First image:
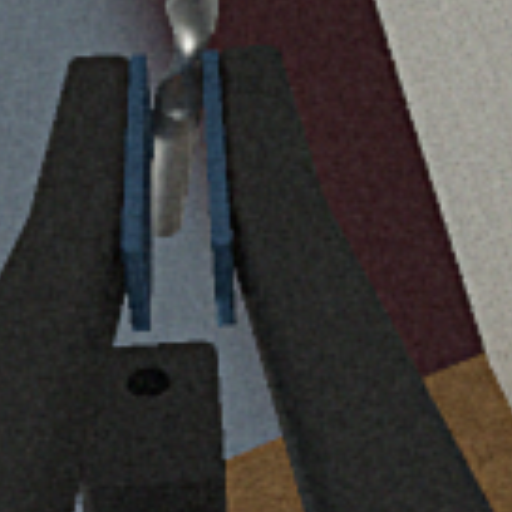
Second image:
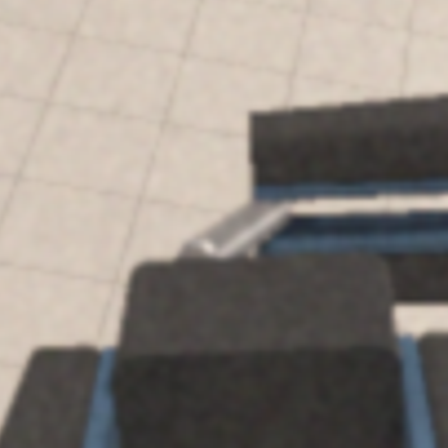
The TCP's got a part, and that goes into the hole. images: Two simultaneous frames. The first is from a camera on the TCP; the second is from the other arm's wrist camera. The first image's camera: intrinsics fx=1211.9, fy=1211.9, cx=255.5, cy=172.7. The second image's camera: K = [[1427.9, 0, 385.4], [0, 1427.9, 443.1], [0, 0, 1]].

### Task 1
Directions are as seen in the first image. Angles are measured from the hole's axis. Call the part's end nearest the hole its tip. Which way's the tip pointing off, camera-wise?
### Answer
Away from the camera.
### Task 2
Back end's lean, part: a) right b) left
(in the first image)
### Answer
a
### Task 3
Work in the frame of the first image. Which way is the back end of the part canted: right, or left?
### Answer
It's canted right.
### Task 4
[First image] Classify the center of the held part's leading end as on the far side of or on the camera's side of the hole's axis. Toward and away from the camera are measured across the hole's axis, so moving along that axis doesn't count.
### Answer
far side
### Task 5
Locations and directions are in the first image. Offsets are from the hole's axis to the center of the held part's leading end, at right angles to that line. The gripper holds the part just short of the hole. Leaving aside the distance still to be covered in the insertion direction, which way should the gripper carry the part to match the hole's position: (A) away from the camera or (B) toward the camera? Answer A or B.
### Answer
B
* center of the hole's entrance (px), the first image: (148, 379)
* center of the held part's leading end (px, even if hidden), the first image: (161, 222)
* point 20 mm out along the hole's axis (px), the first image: (136, 273)
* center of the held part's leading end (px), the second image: (197, 262)
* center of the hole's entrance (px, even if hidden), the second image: (206, 338)
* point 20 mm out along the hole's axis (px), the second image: (212, 256)
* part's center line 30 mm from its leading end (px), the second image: (280, 203)
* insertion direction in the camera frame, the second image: [0.07, 0.55, -0.83]
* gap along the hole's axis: 27 mm
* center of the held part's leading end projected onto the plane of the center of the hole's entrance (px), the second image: (187, 371)
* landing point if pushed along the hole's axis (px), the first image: (175, 365)
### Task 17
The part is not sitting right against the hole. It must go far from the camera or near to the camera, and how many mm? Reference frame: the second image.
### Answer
Near to the camera, by 4 mm.
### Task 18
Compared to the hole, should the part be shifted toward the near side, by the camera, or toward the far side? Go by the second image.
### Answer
Toward the near side, 4 mm.
